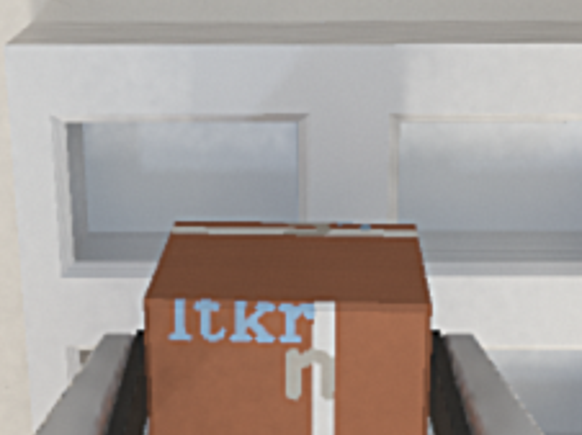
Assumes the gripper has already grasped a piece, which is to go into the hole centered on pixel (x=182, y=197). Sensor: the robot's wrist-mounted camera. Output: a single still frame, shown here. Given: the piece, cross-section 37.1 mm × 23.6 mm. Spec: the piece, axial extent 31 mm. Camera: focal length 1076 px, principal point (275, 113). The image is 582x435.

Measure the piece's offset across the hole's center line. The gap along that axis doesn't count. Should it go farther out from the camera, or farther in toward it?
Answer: Farther in toward the camera, 9.2 mm.

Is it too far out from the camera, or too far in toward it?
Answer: Too far out from the camera, 9.2 mm.

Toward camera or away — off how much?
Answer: 9.2 mm away from the camera.

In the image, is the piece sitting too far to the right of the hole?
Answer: Yes

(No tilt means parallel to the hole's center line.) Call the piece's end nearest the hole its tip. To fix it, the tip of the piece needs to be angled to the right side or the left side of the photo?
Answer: It needs to be angled to the left side.

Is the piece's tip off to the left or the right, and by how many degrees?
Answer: The right, 3°

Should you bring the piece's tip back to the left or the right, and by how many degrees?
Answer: The left, 3°
